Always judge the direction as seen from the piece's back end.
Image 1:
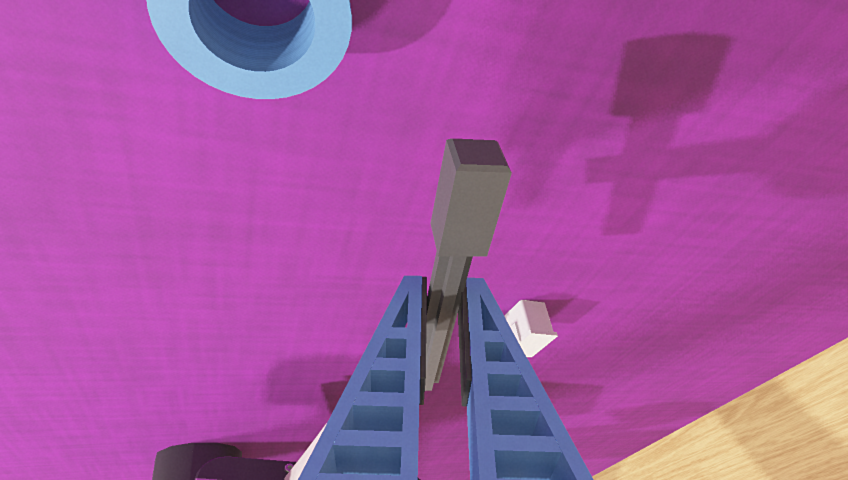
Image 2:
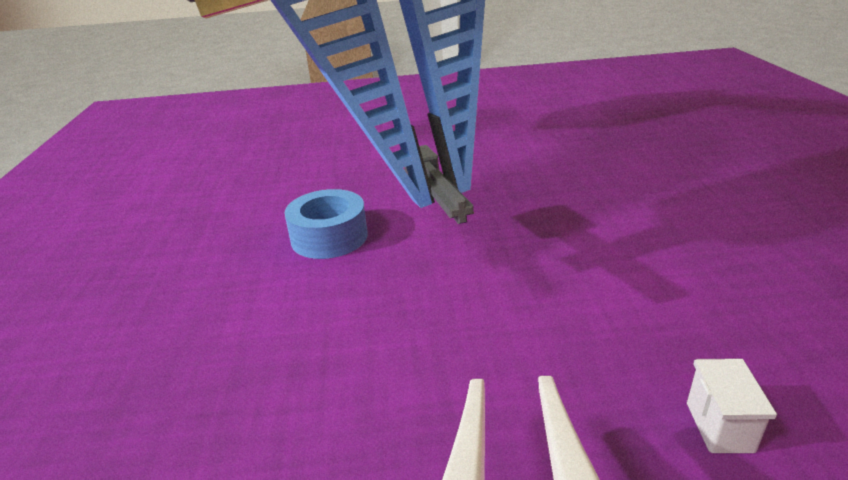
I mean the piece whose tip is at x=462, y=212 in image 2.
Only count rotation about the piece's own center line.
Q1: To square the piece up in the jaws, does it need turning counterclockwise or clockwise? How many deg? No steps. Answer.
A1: 9° clockwise
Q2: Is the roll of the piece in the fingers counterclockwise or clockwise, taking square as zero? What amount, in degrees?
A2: 9° counterclockwise
